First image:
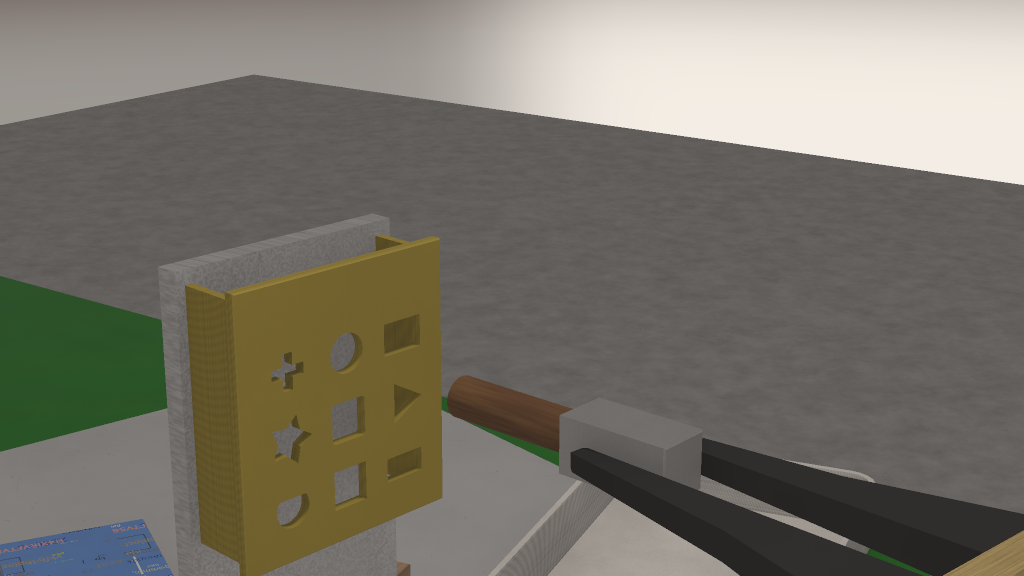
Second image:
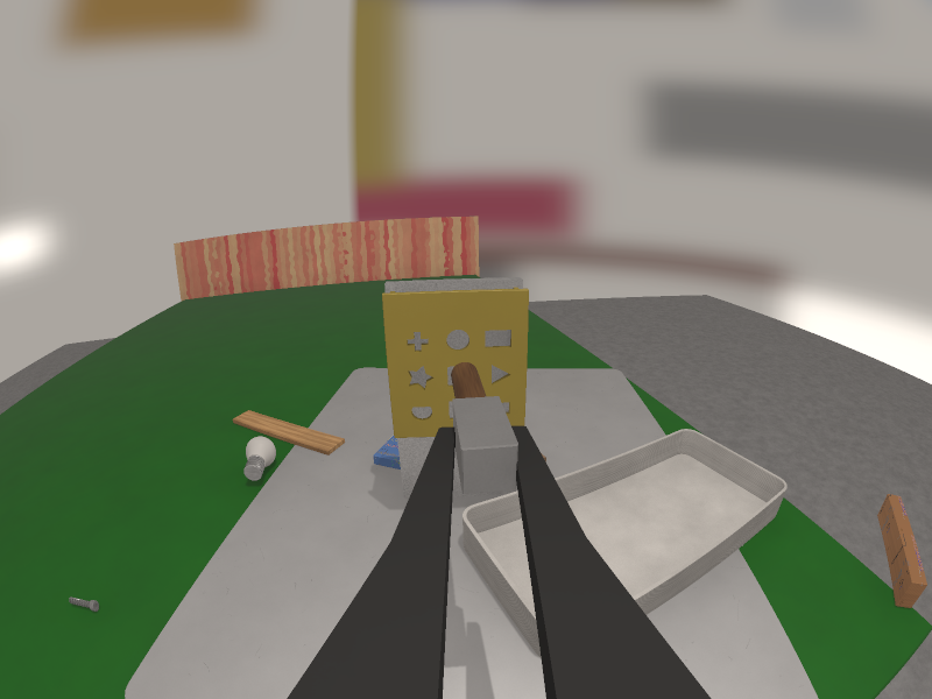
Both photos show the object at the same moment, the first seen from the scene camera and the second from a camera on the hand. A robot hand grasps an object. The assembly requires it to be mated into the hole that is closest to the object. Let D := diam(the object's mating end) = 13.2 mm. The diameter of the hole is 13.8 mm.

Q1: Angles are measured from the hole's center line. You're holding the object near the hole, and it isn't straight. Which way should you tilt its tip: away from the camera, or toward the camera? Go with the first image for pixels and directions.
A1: away
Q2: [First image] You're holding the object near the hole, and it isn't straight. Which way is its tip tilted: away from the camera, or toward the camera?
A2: toward
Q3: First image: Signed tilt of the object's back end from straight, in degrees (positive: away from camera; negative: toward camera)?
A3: +2°
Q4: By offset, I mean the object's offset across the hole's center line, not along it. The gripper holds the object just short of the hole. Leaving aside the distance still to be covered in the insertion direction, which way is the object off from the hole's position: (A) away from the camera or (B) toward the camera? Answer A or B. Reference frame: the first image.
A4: A
